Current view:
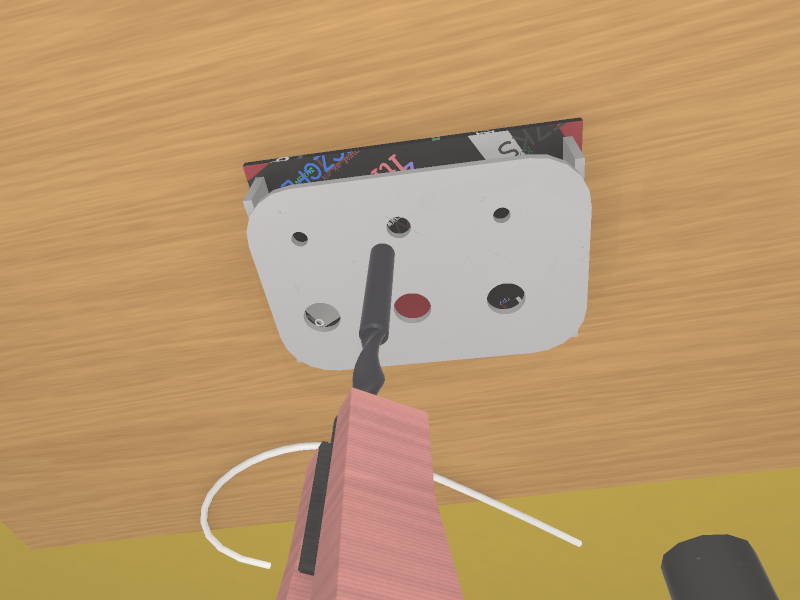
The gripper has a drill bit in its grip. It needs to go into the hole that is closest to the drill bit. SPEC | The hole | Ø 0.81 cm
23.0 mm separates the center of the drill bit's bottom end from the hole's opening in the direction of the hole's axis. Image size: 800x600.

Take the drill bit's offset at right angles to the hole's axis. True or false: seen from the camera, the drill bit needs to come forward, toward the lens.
False
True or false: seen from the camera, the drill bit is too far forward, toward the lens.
True
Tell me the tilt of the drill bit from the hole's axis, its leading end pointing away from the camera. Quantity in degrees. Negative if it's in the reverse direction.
0
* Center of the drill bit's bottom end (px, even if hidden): (382, 252)
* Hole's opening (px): (398, 227)
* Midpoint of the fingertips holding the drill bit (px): (365, 440)
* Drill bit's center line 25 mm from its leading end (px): (377, 302)
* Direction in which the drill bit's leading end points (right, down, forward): [0.04, -0.58, 0.81]
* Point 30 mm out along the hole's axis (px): (395, 278)
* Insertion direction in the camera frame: [0.03, -0.59, 0.81]
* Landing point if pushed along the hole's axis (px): (386, 215)
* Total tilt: 0°
